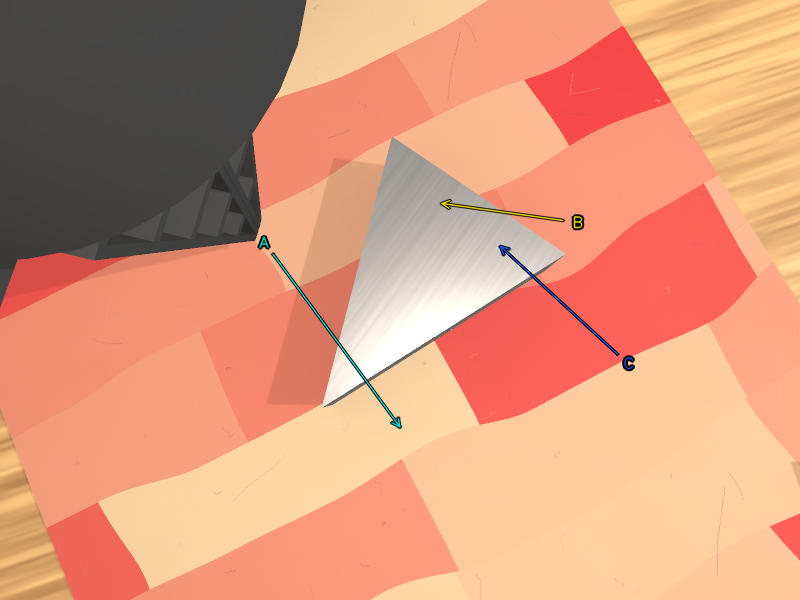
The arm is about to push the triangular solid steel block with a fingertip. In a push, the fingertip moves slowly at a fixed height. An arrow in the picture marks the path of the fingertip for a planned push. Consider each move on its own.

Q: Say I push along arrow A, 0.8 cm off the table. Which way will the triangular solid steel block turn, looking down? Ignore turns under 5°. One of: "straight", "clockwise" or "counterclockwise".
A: counterclockwise

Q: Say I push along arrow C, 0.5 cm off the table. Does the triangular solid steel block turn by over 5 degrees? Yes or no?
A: Yes
